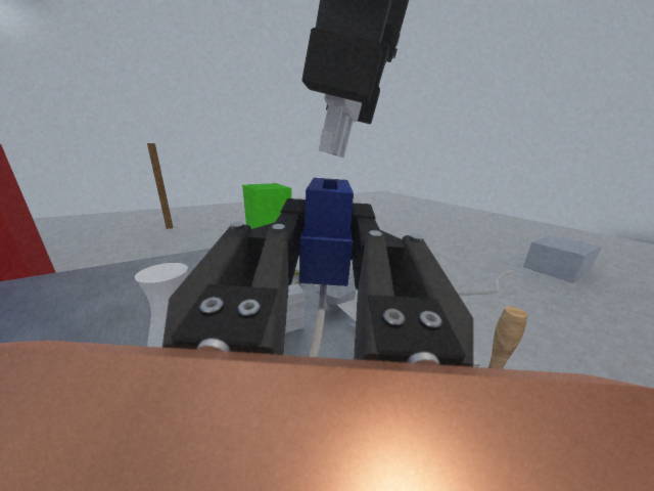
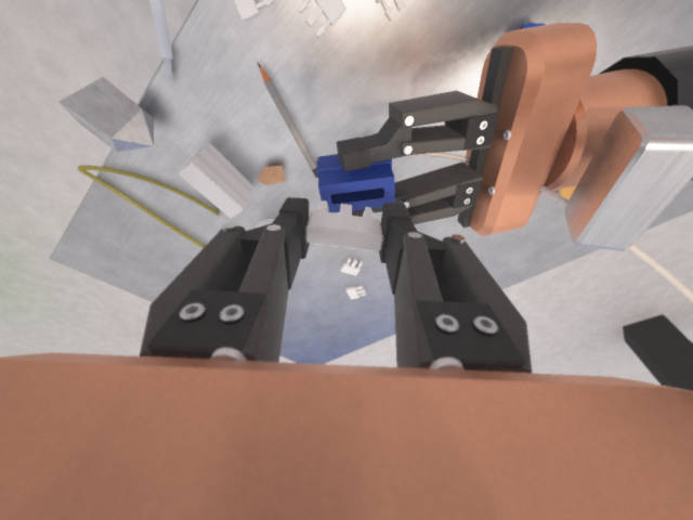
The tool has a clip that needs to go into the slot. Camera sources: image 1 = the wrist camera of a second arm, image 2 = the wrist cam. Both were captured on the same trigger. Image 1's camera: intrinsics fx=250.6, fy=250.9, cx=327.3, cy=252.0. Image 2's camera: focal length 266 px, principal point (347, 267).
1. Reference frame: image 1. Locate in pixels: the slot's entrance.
(330, 184)
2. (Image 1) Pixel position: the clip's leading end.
(332, 154)
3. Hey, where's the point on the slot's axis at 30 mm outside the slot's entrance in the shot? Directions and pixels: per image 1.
(335, 109)
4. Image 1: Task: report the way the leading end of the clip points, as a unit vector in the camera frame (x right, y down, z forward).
[-0.24, 0.91, 0.35]
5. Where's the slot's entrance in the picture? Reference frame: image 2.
(357, 196)
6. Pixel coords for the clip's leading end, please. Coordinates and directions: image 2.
(345, 209)
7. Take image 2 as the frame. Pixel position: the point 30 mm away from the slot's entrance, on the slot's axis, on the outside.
(361, 226)
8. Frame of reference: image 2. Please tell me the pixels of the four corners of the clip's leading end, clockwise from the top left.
(321, 200), (371, 207), (369, 217), (320, 210)
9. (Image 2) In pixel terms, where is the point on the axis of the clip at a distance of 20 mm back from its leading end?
(345, 224)
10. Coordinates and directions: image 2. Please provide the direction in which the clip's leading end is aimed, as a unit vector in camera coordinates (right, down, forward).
[0.01, -0.55, 0.83]
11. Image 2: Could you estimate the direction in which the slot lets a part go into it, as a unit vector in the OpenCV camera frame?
[-0.04, -0.69, 0.72]
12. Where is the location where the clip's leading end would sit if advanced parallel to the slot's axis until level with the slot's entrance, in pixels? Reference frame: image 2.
(345, 197)
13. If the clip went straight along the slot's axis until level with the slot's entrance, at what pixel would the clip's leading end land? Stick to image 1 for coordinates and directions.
(330, 182)
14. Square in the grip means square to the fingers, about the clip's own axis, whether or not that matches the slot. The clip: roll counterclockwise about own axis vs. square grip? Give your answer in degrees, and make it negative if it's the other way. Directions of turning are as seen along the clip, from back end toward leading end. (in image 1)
-5
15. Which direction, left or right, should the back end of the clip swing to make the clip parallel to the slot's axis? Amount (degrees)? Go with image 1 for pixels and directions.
10° left
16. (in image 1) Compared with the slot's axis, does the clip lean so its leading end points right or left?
Left
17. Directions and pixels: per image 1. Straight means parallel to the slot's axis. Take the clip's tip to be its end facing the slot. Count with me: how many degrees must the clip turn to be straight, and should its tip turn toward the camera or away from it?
2 degrees, away from the camera.
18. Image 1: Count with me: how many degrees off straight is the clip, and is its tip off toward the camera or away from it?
2 degrees, toward the camera.
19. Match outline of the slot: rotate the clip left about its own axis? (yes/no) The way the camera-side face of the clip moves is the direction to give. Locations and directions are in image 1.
No
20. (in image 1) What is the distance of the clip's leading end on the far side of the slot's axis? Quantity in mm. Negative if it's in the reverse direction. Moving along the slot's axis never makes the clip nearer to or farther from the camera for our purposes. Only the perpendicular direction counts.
7
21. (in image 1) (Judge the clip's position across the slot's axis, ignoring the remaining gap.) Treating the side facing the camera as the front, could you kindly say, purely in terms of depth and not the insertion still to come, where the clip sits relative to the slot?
Behind it
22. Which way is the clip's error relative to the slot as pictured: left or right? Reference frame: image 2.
Left
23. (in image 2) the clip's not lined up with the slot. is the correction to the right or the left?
to the right
